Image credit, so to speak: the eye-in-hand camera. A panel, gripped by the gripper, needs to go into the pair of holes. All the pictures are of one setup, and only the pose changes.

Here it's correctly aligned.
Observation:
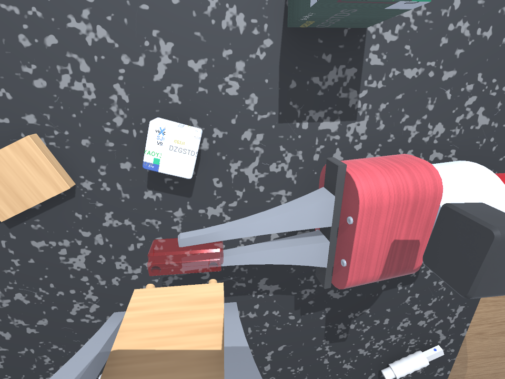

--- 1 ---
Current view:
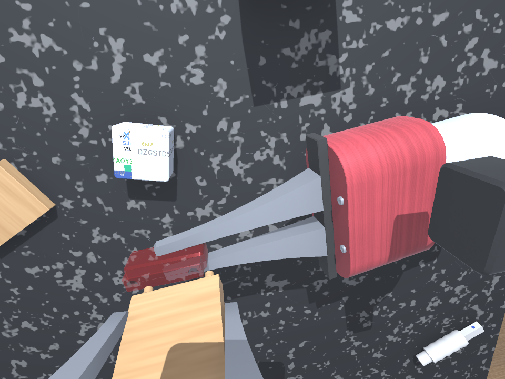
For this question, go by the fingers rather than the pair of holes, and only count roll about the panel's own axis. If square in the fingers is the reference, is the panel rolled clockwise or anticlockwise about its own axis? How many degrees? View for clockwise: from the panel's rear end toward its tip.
anticlockwise, 11 deg
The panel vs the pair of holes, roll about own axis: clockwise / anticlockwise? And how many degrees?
anticlockwise, 2 deg
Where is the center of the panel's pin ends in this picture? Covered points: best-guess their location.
[179, 280]
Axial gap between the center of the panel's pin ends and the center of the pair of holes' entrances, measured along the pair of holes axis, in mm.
1.1 mm

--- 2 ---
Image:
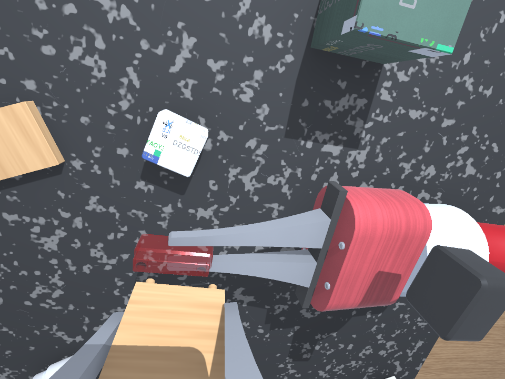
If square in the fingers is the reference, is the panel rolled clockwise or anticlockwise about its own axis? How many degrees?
clockwise, 13 deg
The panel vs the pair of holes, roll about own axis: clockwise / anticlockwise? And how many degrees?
clockwise, 2 deg
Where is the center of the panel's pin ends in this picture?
[182, 283]
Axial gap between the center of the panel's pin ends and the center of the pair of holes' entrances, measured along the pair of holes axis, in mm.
9.1 mm

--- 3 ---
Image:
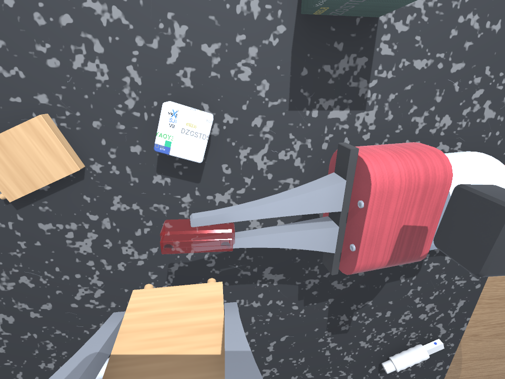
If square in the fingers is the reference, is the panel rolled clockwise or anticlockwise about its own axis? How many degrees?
0 deg
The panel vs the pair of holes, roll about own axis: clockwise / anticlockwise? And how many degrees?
anticlockwise, 1 deg
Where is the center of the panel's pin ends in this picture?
[180, 283]
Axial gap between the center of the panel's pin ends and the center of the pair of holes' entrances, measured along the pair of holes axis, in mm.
17.7 mm

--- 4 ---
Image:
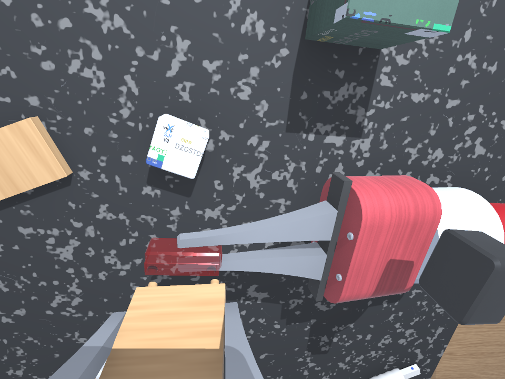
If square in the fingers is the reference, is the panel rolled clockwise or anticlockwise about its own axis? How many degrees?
0 deg
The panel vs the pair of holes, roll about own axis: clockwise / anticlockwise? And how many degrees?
anticlockwise, 6 deg
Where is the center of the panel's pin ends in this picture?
[184, 282]
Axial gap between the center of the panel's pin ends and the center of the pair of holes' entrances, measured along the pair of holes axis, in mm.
10.1 mm

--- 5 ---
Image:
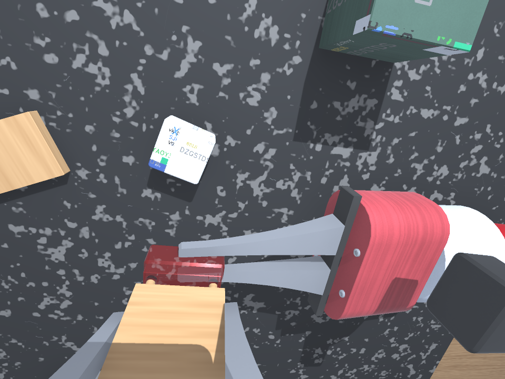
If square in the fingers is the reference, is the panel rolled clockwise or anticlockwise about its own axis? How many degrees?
clockwise, 9 deg
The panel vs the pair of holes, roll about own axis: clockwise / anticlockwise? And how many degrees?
0 deg
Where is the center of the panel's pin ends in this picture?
[182, 283]
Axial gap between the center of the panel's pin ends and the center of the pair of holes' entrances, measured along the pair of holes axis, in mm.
1.8 mm

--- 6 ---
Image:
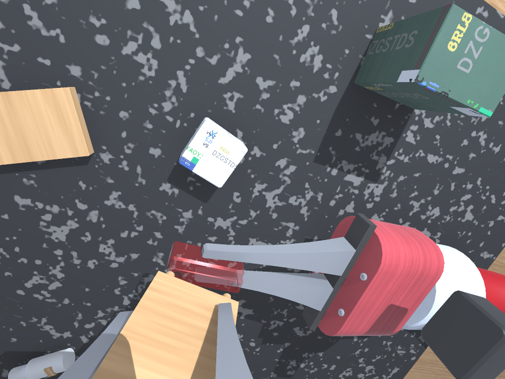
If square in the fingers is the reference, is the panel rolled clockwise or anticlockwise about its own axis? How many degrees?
clockwise, 24 deg
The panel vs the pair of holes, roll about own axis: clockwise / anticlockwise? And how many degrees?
clockwise, 3 deg
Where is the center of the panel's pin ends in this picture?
[199, 285]
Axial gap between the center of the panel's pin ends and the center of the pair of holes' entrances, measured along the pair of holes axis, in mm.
3.8 mm
